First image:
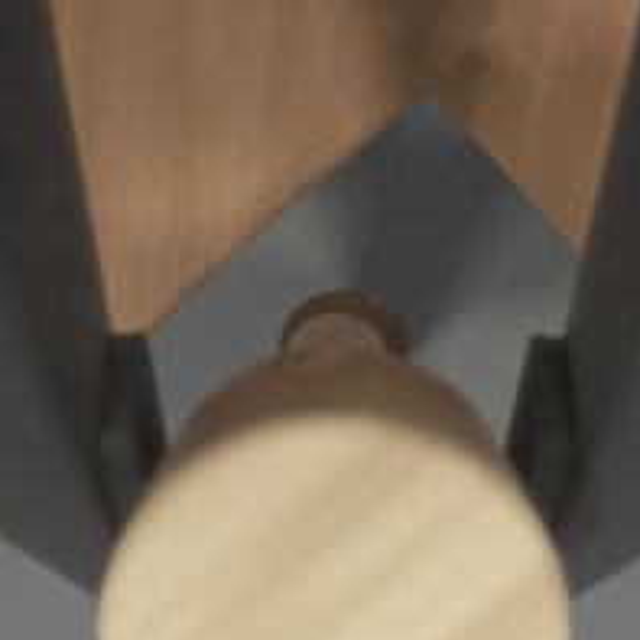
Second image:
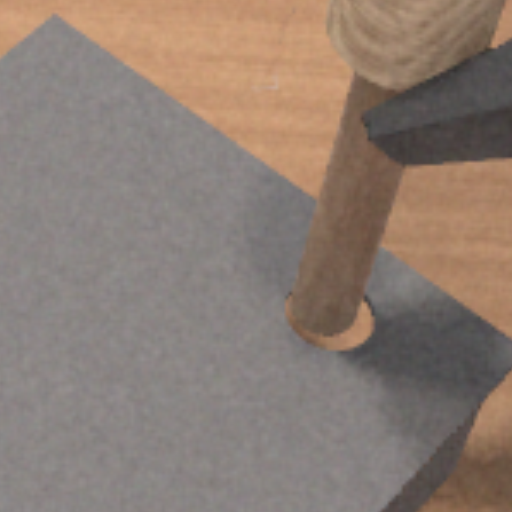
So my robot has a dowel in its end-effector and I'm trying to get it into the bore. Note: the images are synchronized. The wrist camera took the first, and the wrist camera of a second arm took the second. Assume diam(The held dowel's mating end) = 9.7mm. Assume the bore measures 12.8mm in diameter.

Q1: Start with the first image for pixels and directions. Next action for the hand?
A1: It's lined up and straight, so slide it straight in.
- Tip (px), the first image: (336, 358)
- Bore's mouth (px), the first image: (344, 350)
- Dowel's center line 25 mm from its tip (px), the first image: (335, 402)
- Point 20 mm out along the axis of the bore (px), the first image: (344, 382)
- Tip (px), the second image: (323, 307)
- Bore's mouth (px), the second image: (330, 312)
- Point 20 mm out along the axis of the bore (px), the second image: (355, 228)
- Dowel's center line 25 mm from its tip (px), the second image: (355, 201)
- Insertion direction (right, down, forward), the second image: [-0.07, 0.65, 0.76]
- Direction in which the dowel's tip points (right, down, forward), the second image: [-0.07, 0.65, 0.76]
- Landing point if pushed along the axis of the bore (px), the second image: (323, 307)
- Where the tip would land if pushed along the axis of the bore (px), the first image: (336, 358)
